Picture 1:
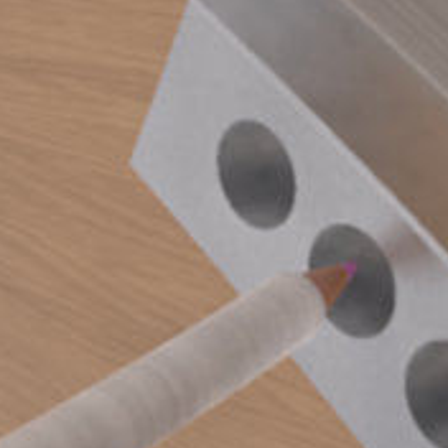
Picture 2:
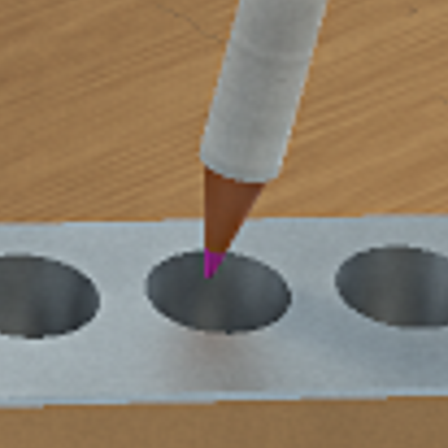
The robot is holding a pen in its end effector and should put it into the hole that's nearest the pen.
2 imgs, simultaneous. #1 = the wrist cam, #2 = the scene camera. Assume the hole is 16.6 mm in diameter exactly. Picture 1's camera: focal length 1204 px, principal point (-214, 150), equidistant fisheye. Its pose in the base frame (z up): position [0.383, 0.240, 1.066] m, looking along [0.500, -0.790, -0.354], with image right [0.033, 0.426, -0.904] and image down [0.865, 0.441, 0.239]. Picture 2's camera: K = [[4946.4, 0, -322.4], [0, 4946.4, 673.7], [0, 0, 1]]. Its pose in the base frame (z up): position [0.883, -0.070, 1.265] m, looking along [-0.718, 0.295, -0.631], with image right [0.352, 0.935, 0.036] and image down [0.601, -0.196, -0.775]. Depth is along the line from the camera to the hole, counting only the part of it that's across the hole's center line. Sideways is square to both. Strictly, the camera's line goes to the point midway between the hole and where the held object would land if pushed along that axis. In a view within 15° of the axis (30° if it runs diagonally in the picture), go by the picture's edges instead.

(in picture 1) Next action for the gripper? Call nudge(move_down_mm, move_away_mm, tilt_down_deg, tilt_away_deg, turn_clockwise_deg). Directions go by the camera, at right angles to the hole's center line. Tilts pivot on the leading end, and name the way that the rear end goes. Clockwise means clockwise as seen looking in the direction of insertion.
nudge(1.8, 2.3, -6, 7, 0)
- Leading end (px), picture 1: (354, 264)
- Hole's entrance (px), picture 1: (350, 281)
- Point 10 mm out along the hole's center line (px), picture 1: (302, 304)
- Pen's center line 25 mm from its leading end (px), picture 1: (249, 336)
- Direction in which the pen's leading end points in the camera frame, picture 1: [0.82, -0.28, 0.49]
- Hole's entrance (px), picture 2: (218, 291)
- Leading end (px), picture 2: (207, 275)
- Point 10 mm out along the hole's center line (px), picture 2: (227, 218)
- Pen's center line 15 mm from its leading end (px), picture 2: (239, 160)
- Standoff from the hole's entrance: 0.2 mm
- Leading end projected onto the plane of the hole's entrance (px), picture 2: (207, 277)
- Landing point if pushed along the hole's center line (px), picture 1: (355, 264)

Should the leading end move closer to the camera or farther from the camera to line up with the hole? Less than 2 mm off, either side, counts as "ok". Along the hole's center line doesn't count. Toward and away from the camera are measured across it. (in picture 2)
Closer

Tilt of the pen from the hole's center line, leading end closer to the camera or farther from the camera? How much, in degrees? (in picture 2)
6 degrees closer

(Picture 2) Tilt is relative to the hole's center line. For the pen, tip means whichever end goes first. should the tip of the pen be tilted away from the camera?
yes
